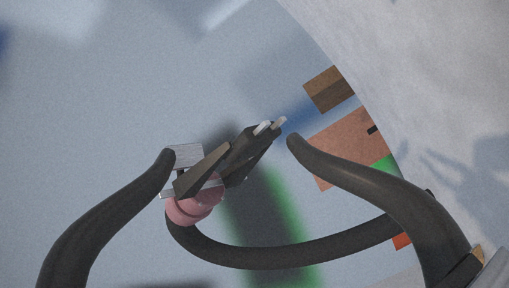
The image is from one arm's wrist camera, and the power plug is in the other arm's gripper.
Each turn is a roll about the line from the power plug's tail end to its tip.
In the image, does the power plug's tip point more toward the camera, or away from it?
toward
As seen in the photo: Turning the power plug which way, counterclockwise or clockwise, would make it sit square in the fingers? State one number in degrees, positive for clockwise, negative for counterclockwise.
9.4
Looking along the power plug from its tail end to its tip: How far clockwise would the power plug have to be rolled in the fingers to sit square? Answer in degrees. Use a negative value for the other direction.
-9.4
